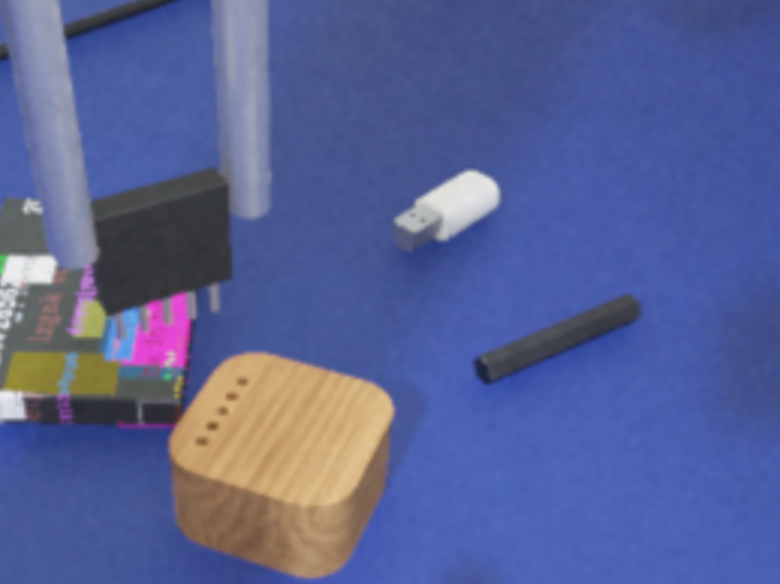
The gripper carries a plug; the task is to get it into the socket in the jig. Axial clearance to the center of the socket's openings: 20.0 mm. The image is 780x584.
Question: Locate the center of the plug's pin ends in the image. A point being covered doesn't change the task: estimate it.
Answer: (168,322)

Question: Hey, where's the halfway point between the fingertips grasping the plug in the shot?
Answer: (161,227)

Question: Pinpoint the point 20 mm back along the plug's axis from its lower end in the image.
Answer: (160,240)

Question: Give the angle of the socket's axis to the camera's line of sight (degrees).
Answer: 47

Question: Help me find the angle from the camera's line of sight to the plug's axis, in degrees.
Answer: 50

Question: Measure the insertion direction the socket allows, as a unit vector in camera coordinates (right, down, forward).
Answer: [-0.01, 0.66, 0.75]

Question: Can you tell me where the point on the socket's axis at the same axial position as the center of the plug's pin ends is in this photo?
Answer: (219,336)

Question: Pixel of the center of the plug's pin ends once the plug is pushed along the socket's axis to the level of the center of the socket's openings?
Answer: (174,396)

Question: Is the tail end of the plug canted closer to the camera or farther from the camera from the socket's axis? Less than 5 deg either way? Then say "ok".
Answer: ok

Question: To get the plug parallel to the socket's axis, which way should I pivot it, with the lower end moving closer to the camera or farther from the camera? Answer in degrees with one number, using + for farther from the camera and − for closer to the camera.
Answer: -2

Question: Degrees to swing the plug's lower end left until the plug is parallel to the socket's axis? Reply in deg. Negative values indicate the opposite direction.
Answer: 1

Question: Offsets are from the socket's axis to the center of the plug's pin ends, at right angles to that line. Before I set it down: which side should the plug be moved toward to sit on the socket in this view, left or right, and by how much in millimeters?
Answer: Right, 9.9 millimeters

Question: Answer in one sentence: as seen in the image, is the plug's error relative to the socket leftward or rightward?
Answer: Its error is leftward.

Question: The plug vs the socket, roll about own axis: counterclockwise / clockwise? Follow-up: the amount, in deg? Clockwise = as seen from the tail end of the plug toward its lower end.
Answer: 41 deg clockwise

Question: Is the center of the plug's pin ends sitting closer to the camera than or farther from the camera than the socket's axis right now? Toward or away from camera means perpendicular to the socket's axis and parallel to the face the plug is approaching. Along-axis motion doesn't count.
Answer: farther

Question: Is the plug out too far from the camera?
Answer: Yes
